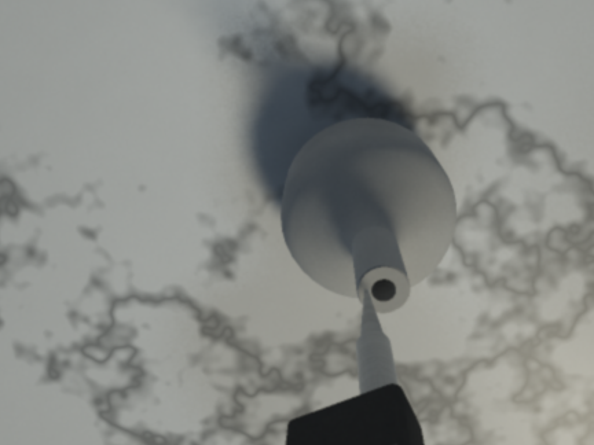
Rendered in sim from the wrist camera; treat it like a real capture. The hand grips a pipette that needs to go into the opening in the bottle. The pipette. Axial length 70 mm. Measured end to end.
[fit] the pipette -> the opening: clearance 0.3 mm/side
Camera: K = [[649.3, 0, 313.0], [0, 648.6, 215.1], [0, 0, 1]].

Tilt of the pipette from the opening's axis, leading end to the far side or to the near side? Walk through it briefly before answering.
If it were straight, the pipette would be seen about 26° from end-on
It's seen about 24° from end-on
Its tail end leans 26 - 24 = 2° to the near side, so its leading end points to the far side
Final answer: Far side
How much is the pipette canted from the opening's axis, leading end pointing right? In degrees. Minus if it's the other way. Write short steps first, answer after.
Leading end at (366, 291)
30 mm back along its center line: (374, 357)
If it were straight, that would be at (376, 362)
The difference has a component of 1.1 px left
At about 5.4 px/mm, that's 1.1 / 5.4 = 0.2 mm
Its tail end leans asin(0.2 / 30) = 0° that way
Final answer: 0
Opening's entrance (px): (383, 290)
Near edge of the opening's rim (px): (381, 279)
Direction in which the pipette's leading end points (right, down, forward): [0.02, -0.30, 0.95]
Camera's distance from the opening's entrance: 15.1 cm
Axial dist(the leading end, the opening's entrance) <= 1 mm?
Yes
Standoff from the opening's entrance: 0.2 mm
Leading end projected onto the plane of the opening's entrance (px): (366, 290)
